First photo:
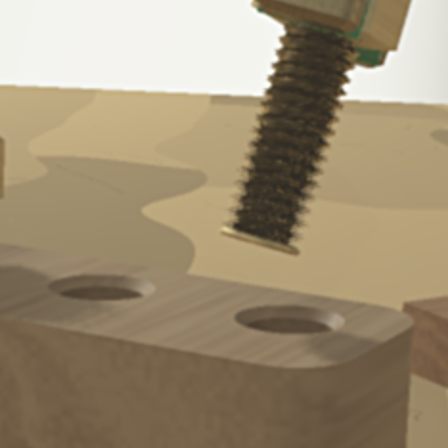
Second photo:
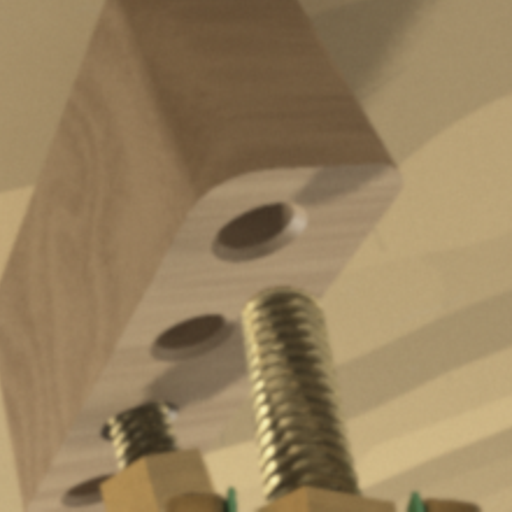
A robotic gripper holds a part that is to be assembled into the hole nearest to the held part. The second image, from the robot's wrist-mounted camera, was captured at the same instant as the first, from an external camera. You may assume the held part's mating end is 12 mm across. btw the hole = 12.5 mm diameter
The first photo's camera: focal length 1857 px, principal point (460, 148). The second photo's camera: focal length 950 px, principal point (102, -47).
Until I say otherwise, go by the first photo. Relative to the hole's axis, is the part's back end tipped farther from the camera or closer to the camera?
Farther
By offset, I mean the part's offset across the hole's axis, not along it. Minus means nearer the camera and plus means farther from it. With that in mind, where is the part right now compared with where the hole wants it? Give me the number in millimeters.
+1 mm
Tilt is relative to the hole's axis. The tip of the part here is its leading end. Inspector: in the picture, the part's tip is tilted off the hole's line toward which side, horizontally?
Left
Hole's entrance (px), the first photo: (289, 319)
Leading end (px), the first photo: (259, 245)
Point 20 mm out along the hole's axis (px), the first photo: (296, 178)
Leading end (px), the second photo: (281, 311)
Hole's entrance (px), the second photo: (259, 233)
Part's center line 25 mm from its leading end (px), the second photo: (309, 480)
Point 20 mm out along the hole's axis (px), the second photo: (315, 360)
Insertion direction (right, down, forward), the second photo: [-0.26, -0.65, 0.71]
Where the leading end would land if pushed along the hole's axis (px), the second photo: (255, 250)
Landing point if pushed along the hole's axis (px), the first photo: (255, 316)
